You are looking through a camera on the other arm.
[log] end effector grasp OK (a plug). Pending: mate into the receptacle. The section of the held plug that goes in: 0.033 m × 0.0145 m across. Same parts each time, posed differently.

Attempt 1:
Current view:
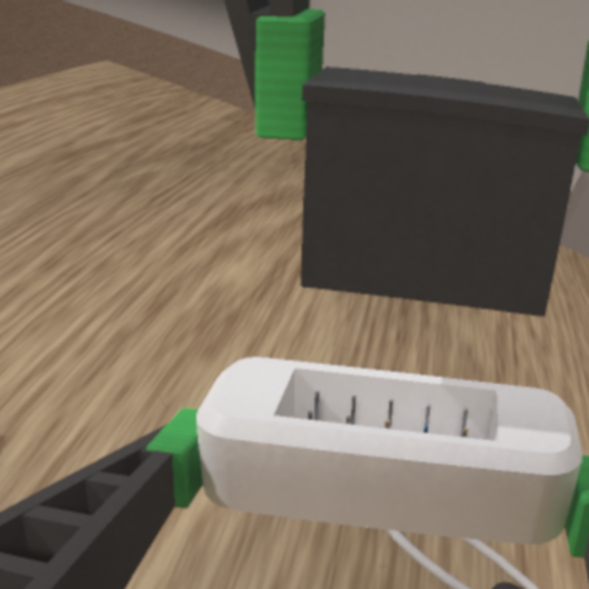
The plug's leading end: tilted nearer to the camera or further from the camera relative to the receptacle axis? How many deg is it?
further, 4°
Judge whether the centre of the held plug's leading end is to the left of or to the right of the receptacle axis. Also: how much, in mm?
right, 3.6 mm
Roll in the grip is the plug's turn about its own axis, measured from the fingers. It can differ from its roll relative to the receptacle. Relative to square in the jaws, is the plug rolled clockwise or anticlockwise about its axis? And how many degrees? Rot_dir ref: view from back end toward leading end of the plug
0°
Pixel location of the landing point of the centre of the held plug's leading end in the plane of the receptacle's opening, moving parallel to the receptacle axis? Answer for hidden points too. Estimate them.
[413, 405]
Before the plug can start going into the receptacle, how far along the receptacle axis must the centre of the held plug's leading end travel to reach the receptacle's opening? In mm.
21.0 mm

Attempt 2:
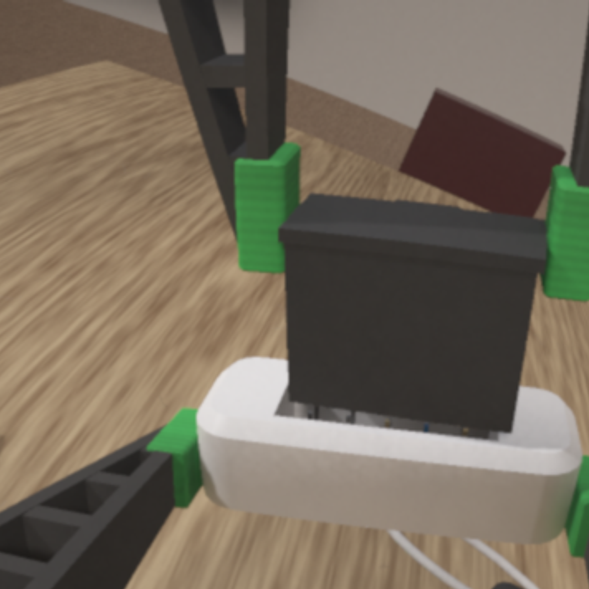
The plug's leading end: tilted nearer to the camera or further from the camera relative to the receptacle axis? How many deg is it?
further, 3°
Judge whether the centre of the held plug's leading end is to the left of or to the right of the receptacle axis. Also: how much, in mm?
right, 2.4 mm
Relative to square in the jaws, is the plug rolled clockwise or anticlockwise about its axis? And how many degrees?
clockwise, 5°
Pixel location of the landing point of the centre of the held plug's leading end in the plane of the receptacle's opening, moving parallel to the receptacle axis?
[405, 406]
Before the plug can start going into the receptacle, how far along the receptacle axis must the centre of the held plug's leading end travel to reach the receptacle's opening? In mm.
2.5 mm

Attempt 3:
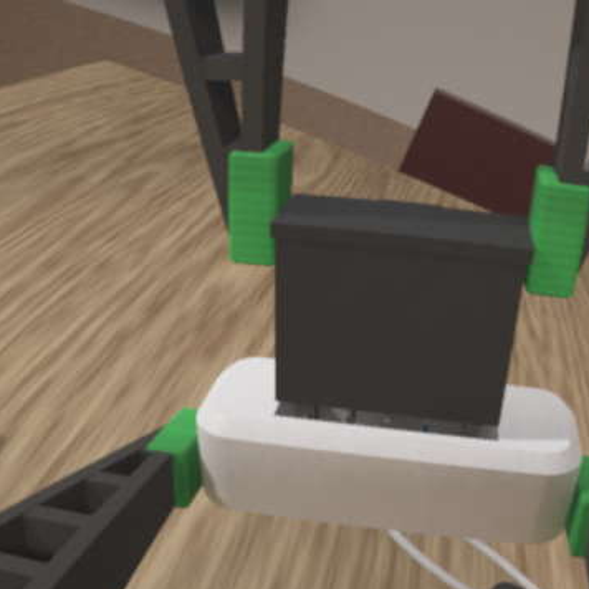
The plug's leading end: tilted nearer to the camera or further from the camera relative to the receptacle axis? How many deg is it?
0°
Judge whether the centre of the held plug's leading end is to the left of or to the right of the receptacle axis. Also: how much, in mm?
0.0 mm
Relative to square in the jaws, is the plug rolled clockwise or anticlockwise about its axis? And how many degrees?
0°
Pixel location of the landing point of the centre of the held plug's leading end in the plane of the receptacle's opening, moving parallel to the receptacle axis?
[390, 402]
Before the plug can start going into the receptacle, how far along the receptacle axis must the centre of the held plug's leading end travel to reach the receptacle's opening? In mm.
2.2 mm
